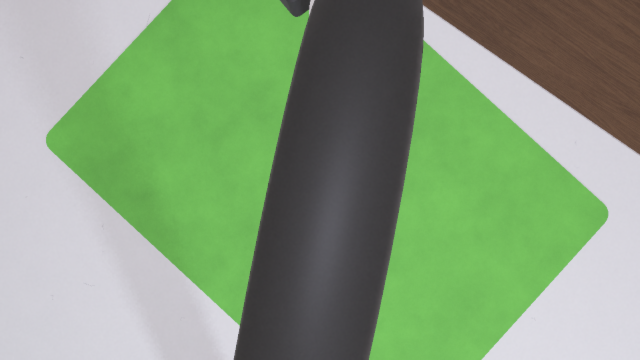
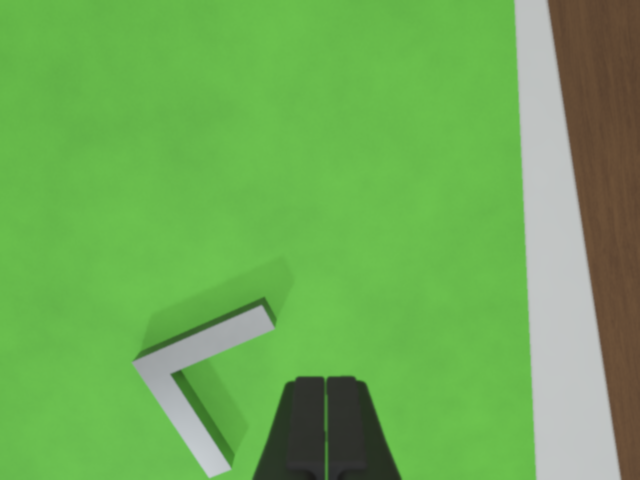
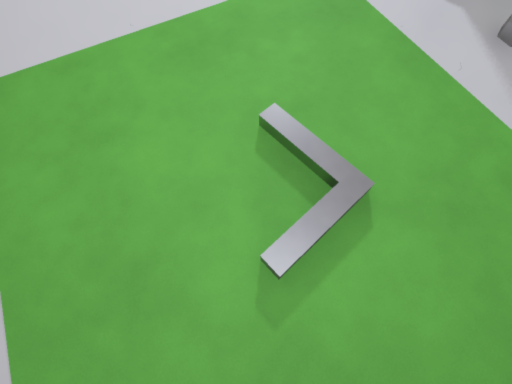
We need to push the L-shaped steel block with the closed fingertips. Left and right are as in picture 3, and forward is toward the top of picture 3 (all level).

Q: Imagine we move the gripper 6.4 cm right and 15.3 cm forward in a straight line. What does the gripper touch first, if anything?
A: Nothing
